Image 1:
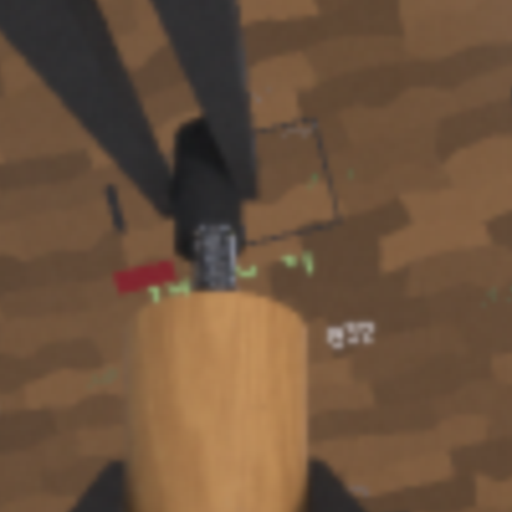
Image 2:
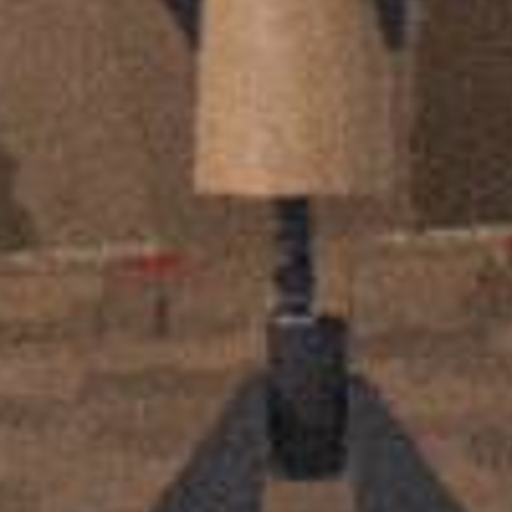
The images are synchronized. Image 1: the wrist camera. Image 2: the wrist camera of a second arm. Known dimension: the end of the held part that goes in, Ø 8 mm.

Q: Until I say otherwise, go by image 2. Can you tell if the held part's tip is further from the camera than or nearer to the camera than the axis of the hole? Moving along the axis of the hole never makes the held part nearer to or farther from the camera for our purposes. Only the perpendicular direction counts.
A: Nearer
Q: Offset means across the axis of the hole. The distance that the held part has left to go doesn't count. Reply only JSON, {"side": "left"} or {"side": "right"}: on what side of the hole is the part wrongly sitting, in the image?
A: {"side": "left"}
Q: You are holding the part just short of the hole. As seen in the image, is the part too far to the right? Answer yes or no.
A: No
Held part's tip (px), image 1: [213, 235]
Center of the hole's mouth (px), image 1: [209, 246]
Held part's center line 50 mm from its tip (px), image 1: [216, 500]
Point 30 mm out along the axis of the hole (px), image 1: [210, 396]
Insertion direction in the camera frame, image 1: [0.00, -0.85, 0.53]
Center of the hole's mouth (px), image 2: [307, 318]
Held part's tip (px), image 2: [294, 320]
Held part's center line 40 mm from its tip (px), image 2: [293, 67]
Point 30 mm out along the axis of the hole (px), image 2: [307, 131]
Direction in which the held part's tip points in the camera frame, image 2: [0.00, 1.00, 0.00]
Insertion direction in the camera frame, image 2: [0.00, 1.00, 0.00]
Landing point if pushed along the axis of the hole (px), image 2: [294, 320]
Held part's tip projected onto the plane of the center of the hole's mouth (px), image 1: [213, 235]
